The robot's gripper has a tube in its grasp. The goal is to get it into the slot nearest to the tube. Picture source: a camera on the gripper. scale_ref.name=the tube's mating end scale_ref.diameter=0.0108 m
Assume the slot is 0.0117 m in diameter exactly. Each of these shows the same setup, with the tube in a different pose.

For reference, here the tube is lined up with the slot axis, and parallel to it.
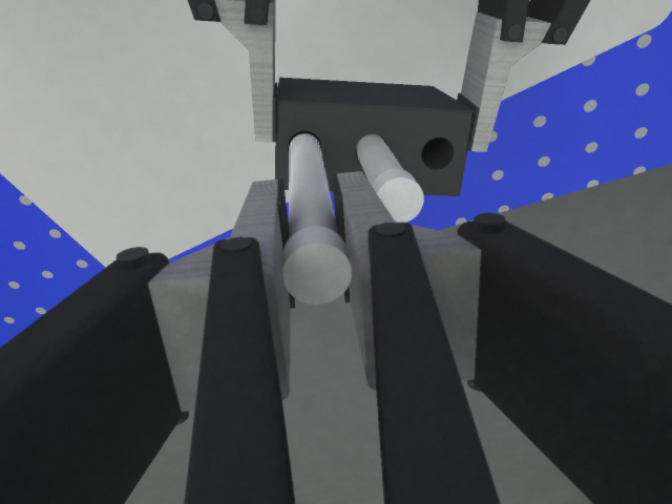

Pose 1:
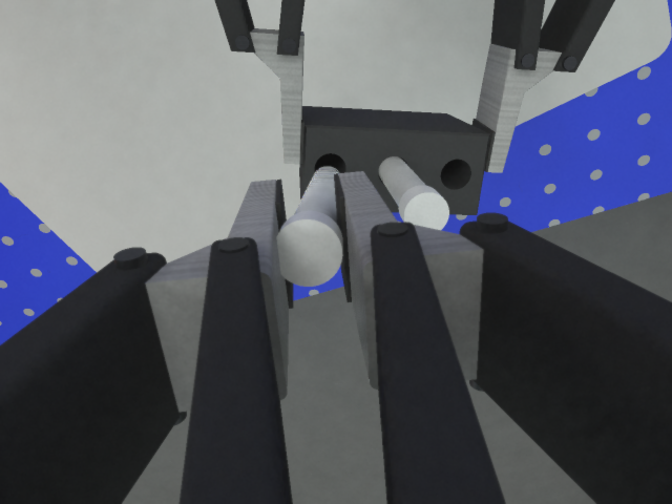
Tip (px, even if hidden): (327, 181)
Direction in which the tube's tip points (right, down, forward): [0.02, -0.27, 0.96]
